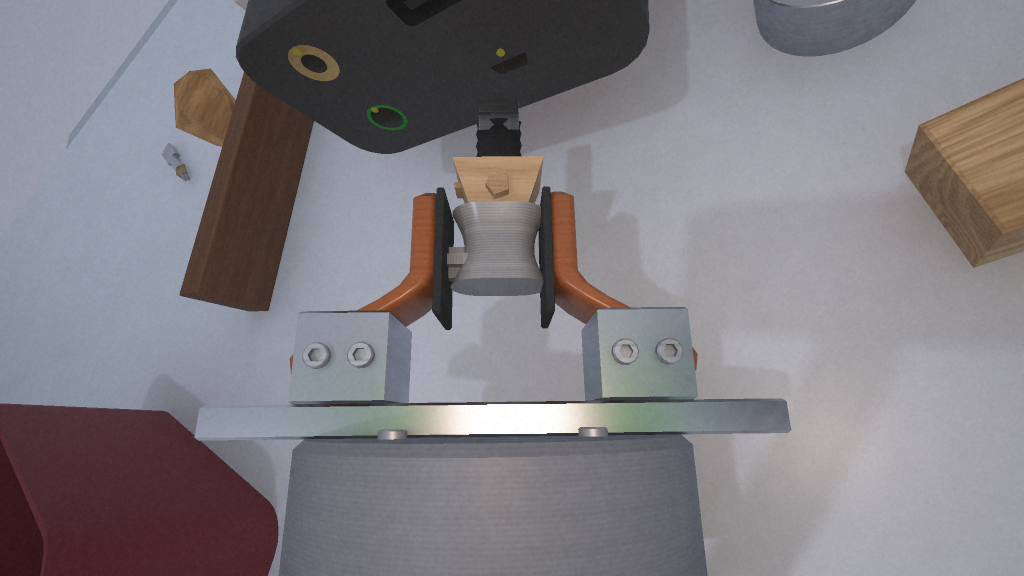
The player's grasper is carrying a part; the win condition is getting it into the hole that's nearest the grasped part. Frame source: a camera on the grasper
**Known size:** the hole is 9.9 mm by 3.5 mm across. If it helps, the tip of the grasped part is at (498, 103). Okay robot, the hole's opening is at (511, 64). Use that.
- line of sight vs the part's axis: 52 degrees

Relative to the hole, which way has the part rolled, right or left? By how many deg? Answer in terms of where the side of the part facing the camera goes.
right, 32 degrees

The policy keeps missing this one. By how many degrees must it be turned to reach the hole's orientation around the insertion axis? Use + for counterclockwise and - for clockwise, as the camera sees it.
32°

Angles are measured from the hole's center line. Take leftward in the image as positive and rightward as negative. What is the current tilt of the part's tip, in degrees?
4°

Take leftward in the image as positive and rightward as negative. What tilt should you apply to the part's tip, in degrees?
-4°
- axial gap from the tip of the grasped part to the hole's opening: 8.4 mm
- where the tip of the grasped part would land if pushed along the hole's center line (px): (500, 75)

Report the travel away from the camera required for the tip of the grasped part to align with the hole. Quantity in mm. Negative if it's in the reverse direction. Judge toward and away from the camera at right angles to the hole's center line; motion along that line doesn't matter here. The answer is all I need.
-3.8

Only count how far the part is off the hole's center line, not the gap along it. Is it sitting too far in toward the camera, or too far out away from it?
Too far out away from it
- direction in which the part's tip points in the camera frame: [-0.01, -0.96, 0.28]
